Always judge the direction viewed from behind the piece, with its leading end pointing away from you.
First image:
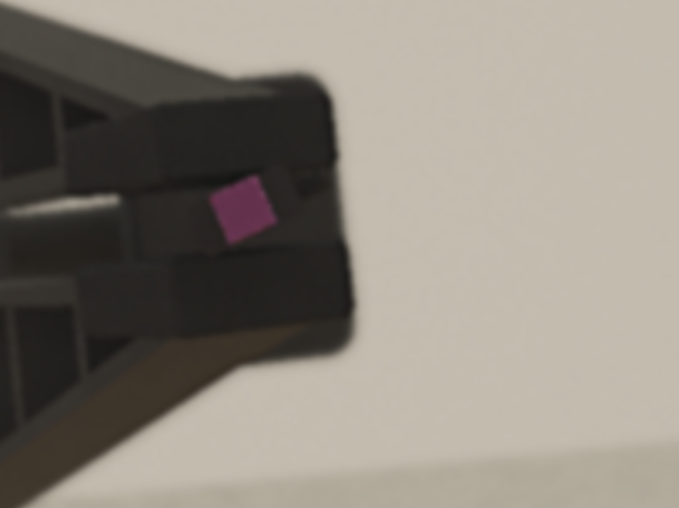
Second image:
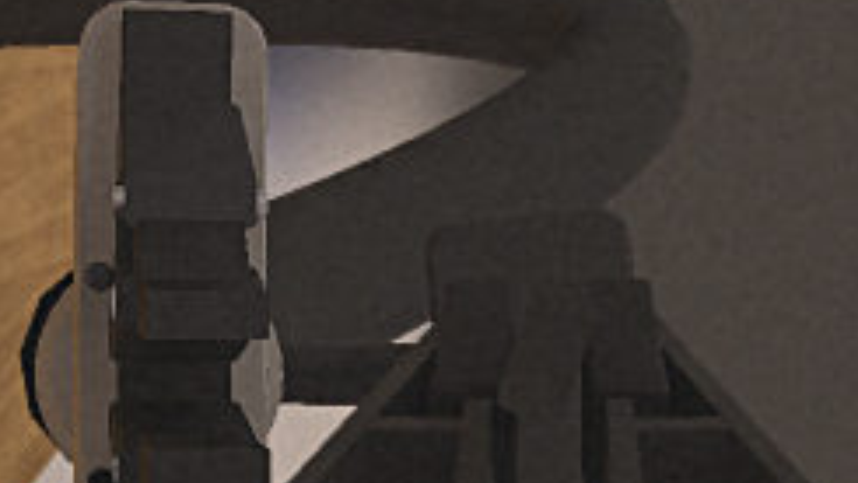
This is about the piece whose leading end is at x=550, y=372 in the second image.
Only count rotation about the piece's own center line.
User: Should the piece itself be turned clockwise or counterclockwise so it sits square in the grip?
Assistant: Counterclockwise
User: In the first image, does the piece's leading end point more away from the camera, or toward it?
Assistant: Toward
